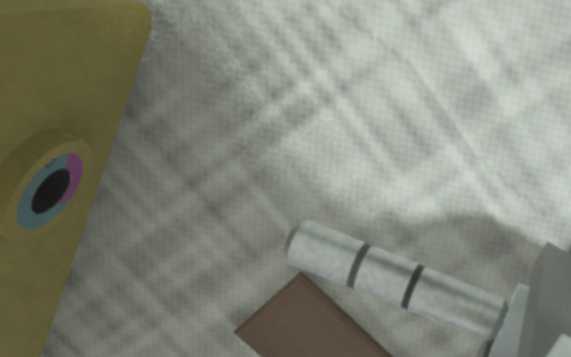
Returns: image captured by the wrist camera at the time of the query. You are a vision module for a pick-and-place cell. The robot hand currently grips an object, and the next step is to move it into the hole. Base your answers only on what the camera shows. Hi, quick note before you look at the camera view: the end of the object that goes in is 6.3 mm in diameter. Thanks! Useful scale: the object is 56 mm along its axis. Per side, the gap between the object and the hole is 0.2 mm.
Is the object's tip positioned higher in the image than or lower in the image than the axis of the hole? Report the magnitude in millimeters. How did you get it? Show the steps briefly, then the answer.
Tip at x=291, y=239, hole at x=51, y=191
Gap along the axis ≈ 29.1 mm
Pushed straight in, it lands at x=75, y=121
Its miss has a component of 73.2 px toward the top of the picture
Scale that way ≈ 8.05 px/mm
Offset = 73.2 / 8.05 = 9.1 mm
Answer: 9.1 mm higher
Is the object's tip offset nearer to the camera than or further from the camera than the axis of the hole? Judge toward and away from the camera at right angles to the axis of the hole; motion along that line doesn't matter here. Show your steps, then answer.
Tip at x=291, y=239, hole at x=51, y=191
Gap along the axis ≈ 29.1 mm
Pushed straight in, it lands at x=75, y=121
Its miss has a component of 20.0 px nearer to the camera
Scale that way ≈ 3.97 px/mm
Offset = 20.0 / 3.97 = 5.0 mm
Answer: Nearer
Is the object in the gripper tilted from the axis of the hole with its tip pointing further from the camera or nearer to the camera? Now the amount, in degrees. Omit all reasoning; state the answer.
5 degrees further
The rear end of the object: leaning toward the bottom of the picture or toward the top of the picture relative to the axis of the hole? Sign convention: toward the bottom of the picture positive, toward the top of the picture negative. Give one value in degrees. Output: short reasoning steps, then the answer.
Tip at x=291, y=239
30 mm back along its center line: x=503, y=322
If it were straight, that would be at x=490, y=346
The difference has a component of 26.6 px toward the top of the picture
At about 7.22 px/mm, that's 26.6 / 7.22 = 3.7 mm
Its rear end leans asin(3.7 / 30) = 7° that way, so its tip points toward the bottom of the picture
Answer: -7
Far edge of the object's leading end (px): x=295, y=241
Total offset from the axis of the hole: 10.4 mm
